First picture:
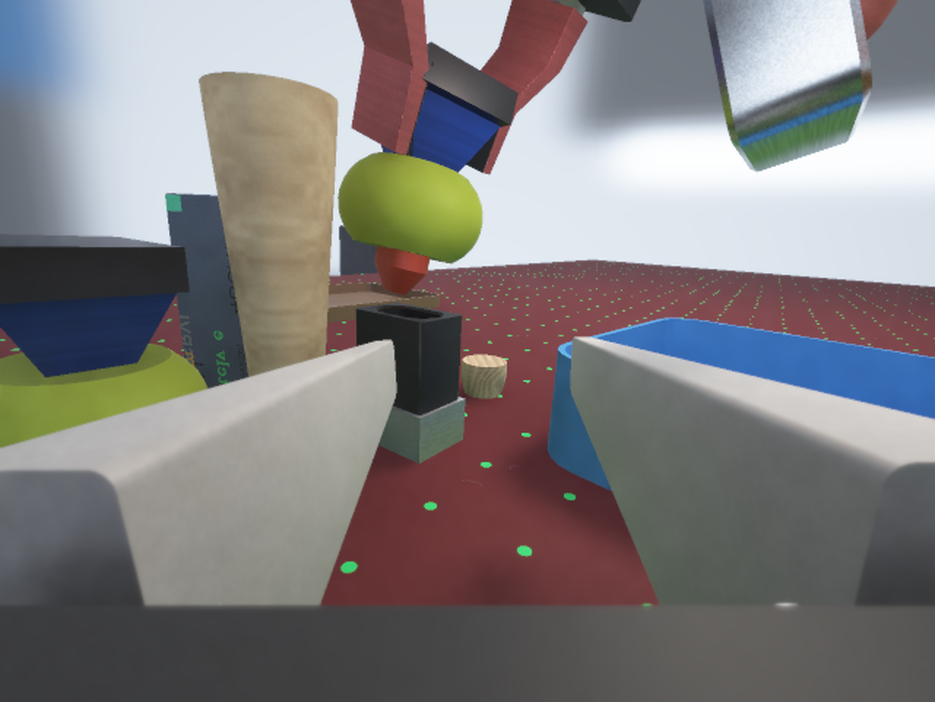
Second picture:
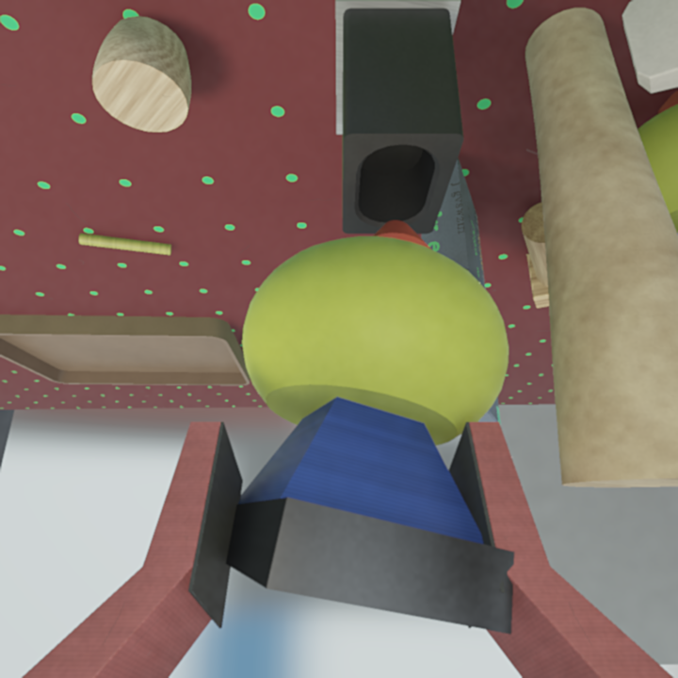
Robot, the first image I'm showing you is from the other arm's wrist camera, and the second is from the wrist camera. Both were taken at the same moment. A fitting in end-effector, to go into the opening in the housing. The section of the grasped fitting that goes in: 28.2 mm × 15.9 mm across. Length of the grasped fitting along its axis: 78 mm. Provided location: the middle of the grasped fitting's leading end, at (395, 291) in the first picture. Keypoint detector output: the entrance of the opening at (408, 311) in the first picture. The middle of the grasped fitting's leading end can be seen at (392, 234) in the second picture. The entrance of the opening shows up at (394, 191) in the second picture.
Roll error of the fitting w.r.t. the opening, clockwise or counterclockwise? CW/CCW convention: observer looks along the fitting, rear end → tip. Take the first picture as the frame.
Clockwise
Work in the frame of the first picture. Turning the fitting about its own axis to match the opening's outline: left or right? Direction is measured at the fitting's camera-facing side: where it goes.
Right
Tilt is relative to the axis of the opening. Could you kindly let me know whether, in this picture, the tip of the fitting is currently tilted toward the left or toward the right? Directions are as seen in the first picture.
The tip is tilted toward the left.
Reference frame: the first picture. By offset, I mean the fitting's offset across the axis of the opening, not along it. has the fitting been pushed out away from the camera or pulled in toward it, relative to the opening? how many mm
pushed out away from the camera, 5 mm
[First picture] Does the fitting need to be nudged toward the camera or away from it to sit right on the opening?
Toward it
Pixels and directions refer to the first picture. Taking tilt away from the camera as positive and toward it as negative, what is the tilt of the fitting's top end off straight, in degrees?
+4°
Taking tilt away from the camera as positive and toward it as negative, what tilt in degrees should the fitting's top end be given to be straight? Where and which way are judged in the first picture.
-4°
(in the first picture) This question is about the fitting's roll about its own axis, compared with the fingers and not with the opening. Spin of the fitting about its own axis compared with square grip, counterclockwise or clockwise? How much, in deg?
21 degrees clockwise
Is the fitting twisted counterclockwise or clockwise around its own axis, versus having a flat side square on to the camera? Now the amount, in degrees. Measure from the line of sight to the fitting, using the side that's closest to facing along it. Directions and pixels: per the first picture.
25 degrees counterclockwise
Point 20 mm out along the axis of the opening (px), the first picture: (409, 260)
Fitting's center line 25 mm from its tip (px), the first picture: (408, 229)
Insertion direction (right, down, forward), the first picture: [-0.05, 0.96, 0.26]
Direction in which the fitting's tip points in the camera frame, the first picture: [-0.23, 0.96, 0.15]
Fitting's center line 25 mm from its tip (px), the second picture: (376, 324)
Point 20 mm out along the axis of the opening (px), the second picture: (398, 267)
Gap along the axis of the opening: 7 mm
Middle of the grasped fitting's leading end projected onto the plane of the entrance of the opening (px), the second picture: (391, 211)
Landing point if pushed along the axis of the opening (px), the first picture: (394, 308)
